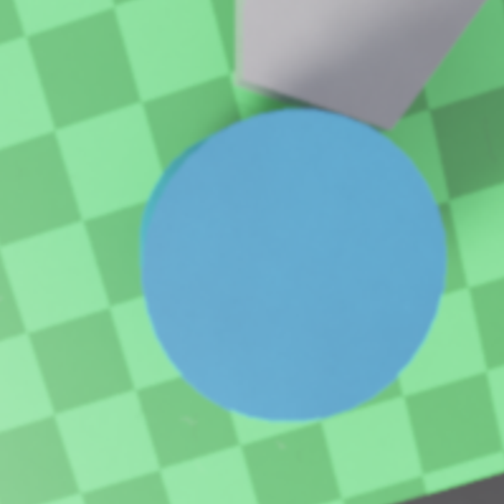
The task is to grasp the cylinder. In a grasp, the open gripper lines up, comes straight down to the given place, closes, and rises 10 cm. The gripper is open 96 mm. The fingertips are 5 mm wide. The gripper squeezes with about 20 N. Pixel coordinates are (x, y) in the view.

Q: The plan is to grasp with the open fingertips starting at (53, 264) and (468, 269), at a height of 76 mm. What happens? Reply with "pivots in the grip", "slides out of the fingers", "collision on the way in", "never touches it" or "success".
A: success
